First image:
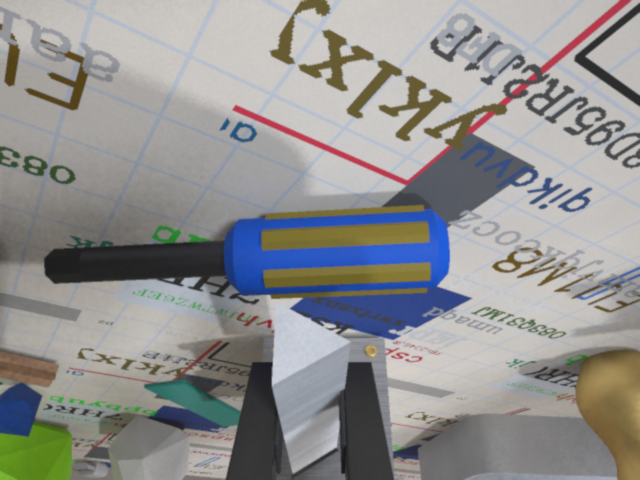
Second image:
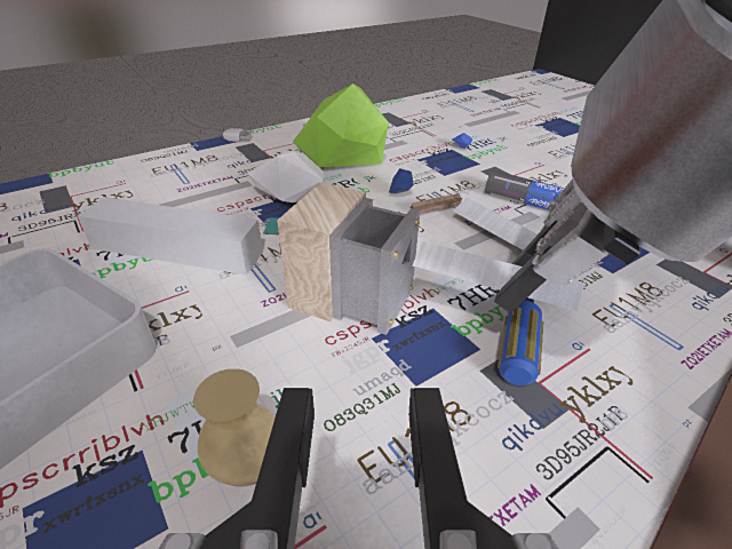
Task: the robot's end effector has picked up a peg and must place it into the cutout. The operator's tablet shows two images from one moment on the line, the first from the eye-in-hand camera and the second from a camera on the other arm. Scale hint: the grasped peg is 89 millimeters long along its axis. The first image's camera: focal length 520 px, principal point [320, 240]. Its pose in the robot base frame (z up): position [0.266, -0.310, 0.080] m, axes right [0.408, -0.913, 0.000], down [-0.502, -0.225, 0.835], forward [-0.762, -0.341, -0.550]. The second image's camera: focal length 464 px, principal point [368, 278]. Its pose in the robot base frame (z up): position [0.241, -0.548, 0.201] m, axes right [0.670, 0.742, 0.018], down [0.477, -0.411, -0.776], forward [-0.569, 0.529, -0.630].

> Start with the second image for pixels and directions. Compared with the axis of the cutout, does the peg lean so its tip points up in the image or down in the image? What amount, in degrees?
0.1° up

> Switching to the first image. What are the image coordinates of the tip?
[307, 446]

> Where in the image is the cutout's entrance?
[308, 450]

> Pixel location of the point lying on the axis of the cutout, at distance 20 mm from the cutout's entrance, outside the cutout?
[306, 436]

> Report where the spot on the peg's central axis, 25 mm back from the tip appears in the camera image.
[306, 427]

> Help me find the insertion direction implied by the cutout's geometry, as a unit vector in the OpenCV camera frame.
[0.00, 0.55, 0.83]

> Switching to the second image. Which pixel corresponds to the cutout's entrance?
[407, 254]

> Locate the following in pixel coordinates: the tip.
[418, 256]

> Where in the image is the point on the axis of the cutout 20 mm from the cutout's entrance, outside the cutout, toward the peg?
[440, 263]

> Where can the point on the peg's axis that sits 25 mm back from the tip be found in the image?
[460, 268]

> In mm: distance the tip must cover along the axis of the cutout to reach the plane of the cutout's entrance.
6.3 mm

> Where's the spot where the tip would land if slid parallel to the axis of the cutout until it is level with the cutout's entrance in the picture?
[407, 254]

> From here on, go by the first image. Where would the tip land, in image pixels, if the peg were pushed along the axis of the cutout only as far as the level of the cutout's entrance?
[308, 451]
